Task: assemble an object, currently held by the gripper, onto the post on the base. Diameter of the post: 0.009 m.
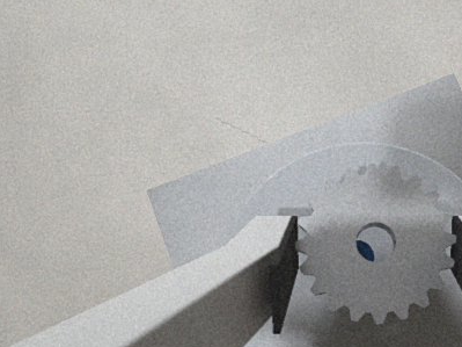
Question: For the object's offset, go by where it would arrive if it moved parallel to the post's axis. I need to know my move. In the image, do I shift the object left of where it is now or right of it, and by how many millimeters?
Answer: Left of it, 4.4 mm
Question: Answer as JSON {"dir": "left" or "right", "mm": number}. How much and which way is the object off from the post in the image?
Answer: {"dir": "right", "mm": 4.4}
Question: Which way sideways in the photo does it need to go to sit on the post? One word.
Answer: left
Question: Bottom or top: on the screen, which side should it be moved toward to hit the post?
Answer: bottom
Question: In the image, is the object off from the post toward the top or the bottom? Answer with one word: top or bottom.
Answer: top
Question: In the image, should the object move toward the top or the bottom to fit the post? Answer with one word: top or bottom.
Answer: bottom
